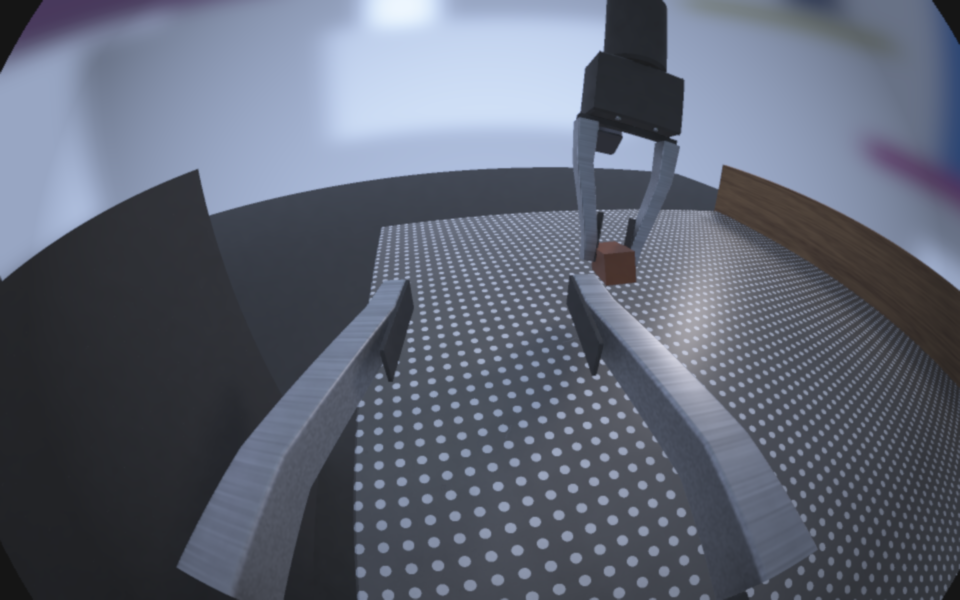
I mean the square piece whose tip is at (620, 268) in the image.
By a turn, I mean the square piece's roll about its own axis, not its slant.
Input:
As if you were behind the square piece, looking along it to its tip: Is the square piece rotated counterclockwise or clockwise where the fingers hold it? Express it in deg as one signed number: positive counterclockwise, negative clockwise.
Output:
-16
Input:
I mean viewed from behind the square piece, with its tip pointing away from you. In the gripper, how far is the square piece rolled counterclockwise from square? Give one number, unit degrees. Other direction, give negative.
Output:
-16
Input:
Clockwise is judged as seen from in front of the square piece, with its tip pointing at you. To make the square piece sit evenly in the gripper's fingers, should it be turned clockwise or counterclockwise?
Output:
Clockwise
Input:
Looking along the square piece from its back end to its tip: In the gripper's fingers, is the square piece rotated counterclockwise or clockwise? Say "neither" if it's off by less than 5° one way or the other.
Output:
Clockwise
